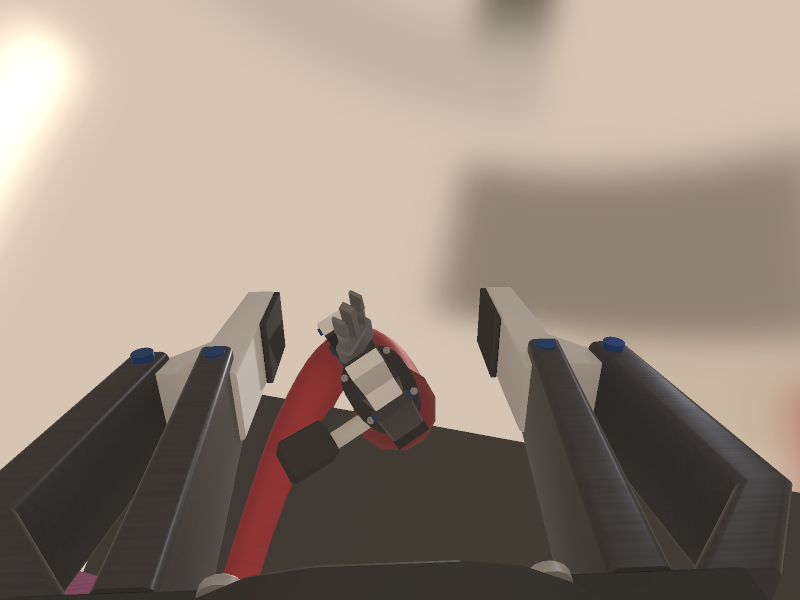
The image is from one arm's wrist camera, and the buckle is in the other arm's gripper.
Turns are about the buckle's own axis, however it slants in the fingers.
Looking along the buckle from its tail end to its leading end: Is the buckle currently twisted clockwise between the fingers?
yes
